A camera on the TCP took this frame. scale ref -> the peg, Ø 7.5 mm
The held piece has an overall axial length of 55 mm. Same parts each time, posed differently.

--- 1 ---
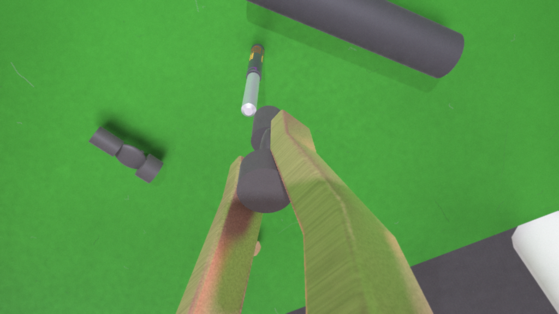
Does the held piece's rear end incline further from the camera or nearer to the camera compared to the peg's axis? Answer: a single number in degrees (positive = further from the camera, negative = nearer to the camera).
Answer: 0.0
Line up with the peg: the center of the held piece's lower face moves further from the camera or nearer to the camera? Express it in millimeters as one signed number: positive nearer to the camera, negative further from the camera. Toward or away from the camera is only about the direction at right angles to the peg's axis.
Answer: +0.1
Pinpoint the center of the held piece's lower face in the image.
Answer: (268, 119)
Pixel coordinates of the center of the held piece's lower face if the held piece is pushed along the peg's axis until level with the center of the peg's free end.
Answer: (269, 114)

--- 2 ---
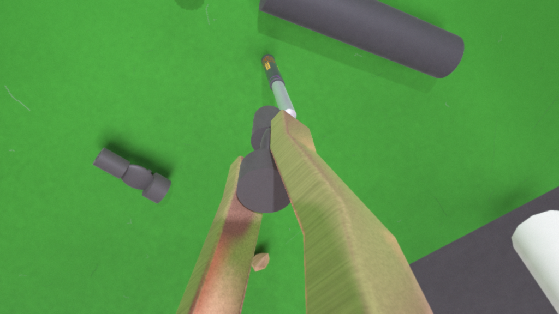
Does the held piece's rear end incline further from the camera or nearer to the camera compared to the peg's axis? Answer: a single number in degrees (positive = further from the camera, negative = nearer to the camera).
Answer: 0.0
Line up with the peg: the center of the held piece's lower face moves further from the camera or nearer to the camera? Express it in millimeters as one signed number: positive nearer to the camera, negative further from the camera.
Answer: -4.6
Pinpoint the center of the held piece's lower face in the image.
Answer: (268, 119)
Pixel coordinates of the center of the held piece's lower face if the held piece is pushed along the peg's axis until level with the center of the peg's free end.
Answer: (268, 115)

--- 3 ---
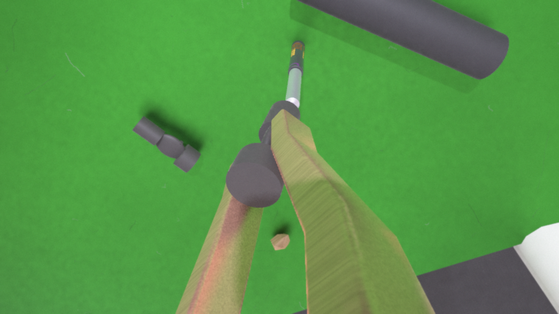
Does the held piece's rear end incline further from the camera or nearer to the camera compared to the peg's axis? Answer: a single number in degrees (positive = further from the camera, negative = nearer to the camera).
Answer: +1.4
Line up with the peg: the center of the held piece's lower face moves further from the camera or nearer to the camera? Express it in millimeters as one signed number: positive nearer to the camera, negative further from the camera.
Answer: -1.7
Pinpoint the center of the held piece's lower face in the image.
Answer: (285, 114)
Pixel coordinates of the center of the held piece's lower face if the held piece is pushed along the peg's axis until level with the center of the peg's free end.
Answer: (286, 102)

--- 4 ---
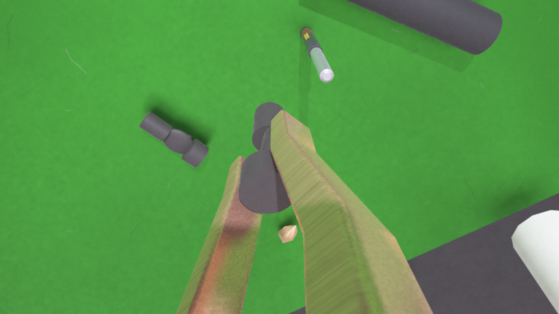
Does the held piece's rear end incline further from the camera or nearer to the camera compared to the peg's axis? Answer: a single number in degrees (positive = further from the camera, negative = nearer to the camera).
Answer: +4.1
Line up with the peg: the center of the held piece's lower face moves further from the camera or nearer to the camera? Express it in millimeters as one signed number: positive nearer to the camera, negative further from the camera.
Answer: +0.9
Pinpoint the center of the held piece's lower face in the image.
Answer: (269, 115)
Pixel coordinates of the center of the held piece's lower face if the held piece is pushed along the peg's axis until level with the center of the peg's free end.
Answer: (268, 94)

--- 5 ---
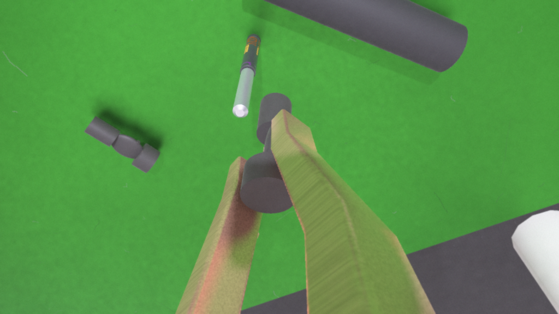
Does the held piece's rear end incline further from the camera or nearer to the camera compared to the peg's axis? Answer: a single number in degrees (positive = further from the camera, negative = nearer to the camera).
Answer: +6.6
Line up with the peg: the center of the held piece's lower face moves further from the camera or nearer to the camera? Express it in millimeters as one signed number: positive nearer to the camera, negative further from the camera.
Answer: -7.3
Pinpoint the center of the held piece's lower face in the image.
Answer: (276, 105)
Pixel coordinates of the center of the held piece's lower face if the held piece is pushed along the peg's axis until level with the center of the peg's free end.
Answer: (276, 104)

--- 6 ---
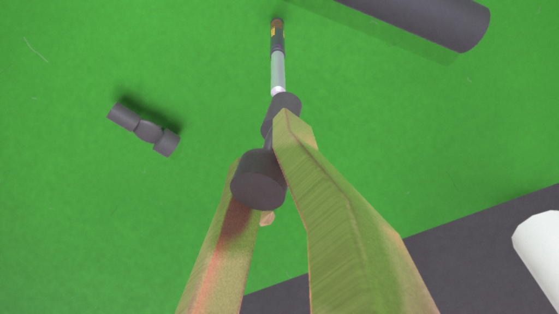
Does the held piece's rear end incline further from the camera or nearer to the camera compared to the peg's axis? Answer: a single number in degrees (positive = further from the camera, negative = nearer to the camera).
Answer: +3.6
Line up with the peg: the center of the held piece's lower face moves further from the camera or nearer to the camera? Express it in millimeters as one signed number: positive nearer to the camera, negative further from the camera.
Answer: -0.9
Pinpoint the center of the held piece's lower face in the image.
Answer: (286, 104)
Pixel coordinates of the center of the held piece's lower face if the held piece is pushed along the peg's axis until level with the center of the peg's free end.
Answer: (286, 92)

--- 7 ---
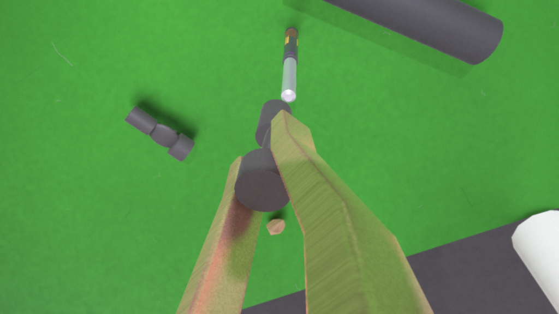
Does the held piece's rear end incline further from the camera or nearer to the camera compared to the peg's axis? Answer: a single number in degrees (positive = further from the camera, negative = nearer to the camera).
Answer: +0.6
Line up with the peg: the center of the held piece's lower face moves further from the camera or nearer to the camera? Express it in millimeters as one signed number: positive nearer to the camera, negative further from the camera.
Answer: +0.8
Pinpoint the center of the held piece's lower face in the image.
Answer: (276, 112)
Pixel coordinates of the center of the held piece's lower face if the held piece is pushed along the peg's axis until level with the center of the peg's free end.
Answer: (277, 98)

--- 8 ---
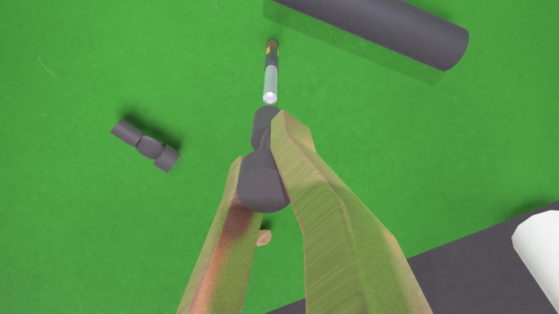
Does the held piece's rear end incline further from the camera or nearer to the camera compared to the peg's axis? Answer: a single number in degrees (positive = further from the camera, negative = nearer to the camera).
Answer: 0.0
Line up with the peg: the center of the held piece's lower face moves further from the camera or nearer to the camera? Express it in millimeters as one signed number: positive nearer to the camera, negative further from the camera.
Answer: 0.0
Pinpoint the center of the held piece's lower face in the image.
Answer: (268, 119)
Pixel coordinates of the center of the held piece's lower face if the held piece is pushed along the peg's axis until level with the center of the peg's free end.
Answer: (269, 100)
